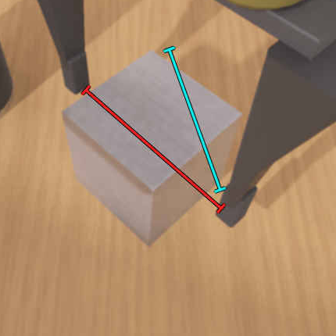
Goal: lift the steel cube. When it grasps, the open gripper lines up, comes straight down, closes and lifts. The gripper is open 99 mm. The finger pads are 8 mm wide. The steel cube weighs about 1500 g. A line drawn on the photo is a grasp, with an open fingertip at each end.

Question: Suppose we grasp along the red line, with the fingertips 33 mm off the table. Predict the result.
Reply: It's held firmly, and lifts cleanly.
